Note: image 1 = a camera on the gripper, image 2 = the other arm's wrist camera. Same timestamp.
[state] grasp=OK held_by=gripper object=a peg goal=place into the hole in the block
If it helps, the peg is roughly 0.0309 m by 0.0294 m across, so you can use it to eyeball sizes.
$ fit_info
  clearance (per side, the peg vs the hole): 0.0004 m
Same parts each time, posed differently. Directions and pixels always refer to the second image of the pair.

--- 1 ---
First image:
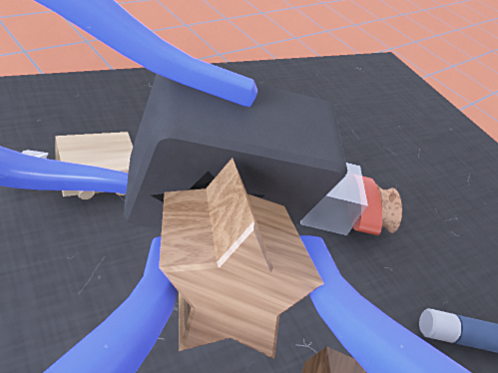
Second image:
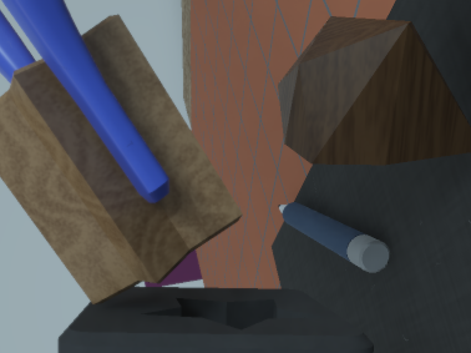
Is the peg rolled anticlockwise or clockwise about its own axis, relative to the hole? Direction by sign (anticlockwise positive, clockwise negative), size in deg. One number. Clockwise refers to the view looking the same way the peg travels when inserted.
-9
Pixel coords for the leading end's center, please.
[170, 256]
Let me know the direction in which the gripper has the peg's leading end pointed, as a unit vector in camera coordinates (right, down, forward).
[0.55, 0.80, 0.25]
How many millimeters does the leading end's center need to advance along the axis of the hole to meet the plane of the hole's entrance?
9.6 mm

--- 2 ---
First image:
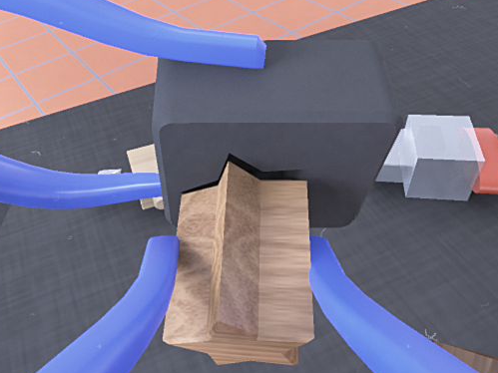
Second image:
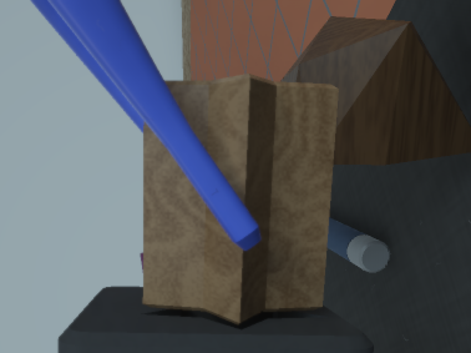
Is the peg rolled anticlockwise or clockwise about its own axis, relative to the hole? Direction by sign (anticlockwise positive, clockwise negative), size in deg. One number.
0
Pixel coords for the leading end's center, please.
[230, 302]
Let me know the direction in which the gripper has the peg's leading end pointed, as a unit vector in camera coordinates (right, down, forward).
[-0.02, 0.97, 0.23]
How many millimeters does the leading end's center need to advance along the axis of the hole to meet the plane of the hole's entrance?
1.5 mm

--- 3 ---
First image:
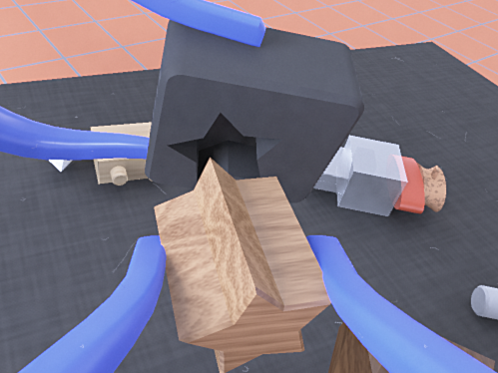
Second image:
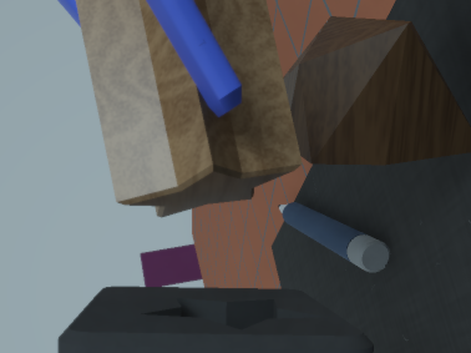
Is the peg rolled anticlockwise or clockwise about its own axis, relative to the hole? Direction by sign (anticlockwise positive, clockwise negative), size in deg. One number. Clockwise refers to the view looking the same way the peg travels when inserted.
0
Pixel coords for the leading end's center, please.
[208, 194]
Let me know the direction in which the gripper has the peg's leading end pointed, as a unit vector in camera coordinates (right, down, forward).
[0.20, 0.98, -0.06]
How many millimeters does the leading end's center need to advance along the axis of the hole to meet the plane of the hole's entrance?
20.6 mm
